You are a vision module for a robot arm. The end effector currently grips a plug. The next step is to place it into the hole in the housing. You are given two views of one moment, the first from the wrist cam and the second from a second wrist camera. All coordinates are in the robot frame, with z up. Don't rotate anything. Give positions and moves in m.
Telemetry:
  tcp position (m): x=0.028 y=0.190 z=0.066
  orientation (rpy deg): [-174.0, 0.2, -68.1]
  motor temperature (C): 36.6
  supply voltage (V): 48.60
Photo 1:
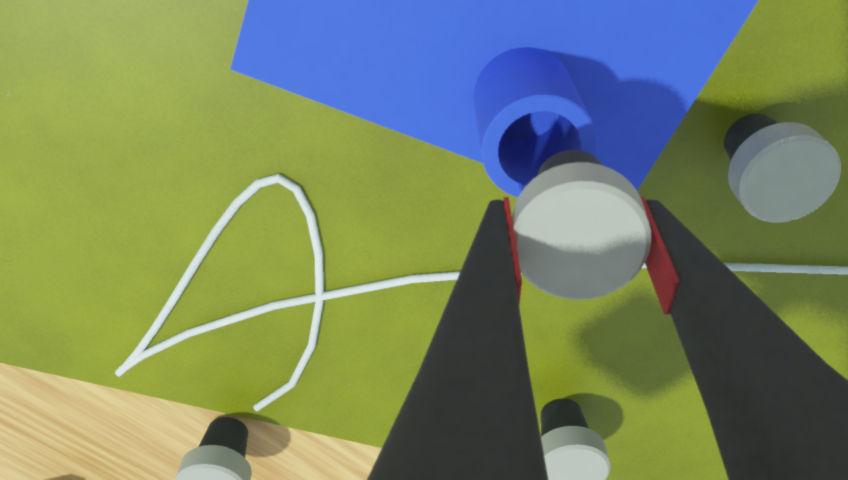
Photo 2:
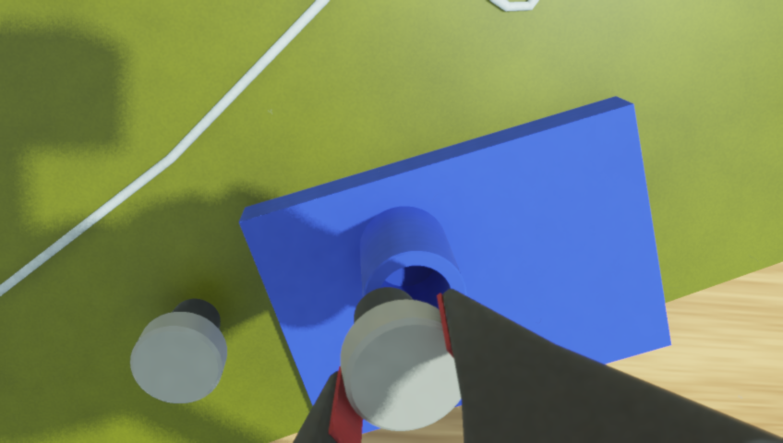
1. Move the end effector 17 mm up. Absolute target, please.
x=0.028 y=0.190 z=0.083
